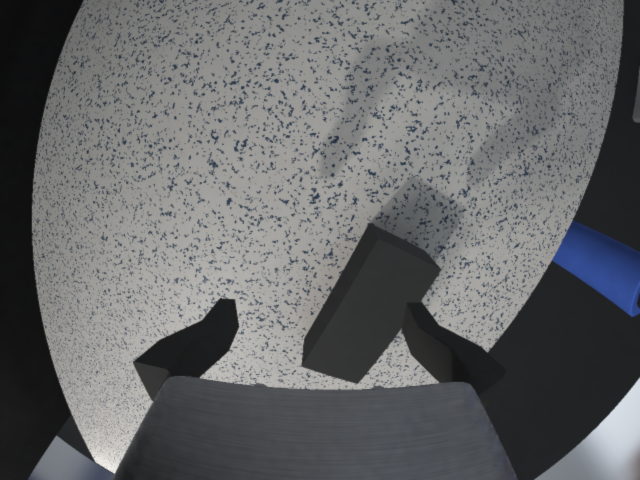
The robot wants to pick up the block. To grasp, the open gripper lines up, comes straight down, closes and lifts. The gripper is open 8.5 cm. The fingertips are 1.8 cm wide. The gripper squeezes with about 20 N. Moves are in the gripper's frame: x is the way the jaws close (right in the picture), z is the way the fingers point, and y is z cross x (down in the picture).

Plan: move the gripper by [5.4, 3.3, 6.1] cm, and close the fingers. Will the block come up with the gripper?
No

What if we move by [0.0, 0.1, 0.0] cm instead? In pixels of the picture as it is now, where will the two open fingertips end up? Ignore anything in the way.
[237, 314] and [403, 318]

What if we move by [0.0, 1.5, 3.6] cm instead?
[255, 302] and [386, 304]
